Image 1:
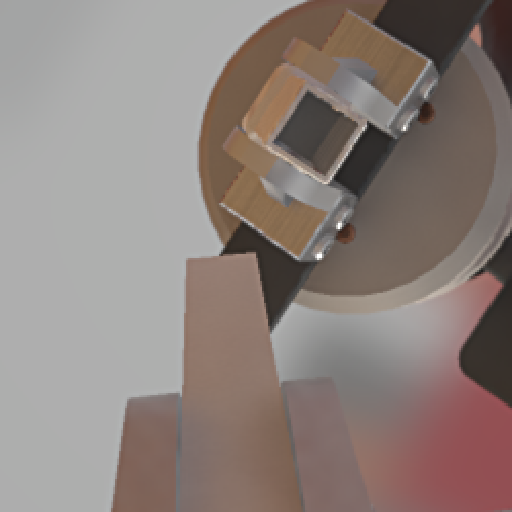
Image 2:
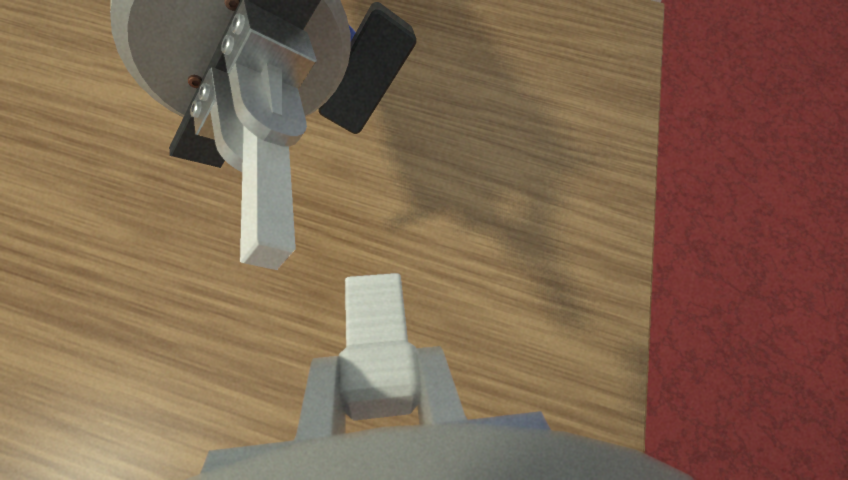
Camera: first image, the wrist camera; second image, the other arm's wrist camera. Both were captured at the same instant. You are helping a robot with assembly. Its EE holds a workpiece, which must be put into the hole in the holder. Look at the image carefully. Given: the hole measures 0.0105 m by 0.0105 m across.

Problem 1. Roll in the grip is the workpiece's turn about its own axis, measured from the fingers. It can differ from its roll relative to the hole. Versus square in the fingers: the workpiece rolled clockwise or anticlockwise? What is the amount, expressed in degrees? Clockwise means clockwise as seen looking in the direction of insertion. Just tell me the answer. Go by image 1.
0°
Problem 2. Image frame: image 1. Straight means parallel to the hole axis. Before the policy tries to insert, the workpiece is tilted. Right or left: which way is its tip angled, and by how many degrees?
Right, 2 degrees
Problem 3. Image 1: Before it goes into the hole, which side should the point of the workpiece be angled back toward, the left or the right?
It should be angled back toward the left.
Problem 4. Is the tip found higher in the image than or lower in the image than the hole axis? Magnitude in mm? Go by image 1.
Lower, 21.1 mm
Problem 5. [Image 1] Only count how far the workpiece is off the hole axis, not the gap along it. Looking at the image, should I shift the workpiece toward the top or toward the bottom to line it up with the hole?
Shift it toward the top of the image.
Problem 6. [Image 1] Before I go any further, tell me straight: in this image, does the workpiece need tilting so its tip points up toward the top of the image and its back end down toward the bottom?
No
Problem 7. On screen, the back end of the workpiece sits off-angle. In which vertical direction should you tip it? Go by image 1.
Up
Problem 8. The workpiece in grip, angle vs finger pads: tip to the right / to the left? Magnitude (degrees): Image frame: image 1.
0°
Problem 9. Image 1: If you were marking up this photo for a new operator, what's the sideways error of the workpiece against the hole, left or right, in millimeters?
Left, 16.4 mm
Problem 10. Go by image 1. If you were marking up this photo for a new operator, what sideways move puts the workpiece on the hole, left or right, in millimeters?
Right, 16.4 mm
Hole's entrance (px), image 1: (316, 133)
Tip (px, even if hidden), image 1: (223, 285)
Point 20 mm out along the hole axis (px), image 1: (339, 151)
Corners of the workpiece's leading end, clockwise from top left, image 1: (191, 260), (251, 255), (254, 309), (196, 315)
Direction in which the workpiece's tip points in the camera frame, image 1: [-0.15, -0.26, 0.95]
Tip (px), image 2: (268, 257)
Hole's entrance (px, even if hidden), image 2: (373, 288)
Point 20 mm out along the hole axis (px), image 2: (369, 226)
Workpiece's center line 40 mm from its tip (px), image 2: (266, 153)
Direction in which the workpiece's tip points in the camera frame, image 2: [0.22, 0.79, -0.57]
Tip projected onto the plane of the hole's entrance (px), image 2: (262, 301)
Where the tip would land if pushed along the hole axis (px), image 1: (218, 262)
